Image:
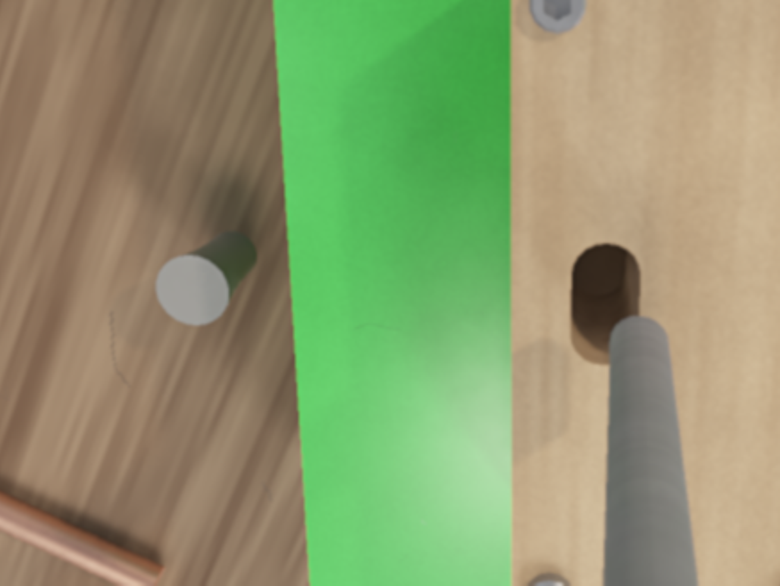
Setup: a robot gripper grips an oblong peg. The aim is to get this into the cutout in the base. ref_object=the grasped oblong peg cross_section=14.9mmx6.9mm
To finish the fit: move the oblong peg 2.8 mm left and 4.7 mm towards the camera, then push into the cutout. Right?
Not yet. Tilt the oblong peg's back end 4° right, pivoting on its tip. Then make that move, and guide it straight in.

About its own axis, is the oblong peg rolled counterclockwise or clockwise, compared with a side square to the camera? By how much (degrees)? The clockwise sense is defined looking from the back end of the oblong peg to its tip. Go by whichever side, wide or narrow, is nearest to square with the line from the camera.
Clockwise, 4°
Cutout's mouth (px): (605,305)
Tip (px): (638,374)
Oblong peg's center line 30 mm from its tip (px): (645,545)
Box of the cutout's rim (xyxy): [570, 243, 640, 364]
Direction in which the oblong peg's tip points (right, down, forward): [0.12, -0.23, 0.97]
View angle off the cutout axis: 23°
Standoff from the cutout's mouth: 10.4 mm
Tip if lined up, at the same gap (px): (609,340)
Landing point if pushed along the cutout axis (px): (631,336)
